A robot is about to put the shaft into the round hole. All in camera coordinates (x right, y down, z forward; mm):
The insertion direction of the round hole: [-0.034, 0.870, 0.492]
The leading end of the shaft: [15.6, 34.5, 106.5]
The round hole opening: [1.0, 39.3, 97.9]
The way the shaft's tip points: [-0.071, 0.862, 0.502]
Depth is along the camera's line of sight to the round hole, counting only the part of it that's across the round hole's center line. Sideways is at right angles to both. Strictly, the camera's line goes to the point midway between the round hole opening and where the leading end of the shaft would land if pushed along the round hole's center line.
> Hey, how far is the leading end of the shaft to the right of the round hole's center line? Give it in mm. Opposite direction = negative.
+12.9

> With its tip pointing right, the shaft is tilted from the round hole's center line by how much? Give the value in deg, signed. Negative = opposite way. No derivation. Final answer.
-2.2

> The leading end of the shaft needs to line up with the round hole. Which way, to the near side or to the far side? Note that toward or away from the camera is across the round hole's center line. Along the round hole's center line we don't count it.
near side
